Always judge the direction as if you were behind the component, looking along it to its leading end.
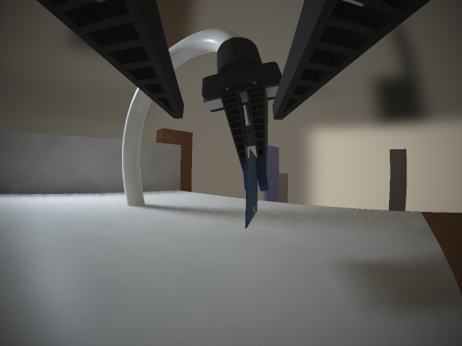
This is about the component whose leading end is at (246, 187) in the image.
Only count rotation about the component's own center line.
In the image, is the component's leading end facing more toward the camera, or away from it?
Toward
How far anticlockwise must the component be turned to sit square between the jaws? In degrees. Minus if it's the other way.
-10.2
